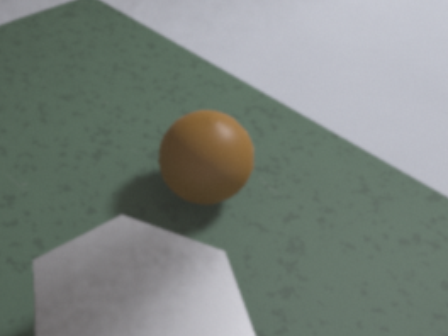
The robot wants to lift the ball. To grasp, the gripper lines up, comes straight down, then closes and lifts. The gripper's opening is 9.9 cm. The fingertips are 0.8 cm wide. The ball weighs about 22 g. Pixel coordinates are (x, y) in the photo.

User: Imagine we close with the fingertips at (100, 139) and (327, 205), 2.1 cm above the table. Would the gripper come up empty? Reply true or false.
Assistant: false
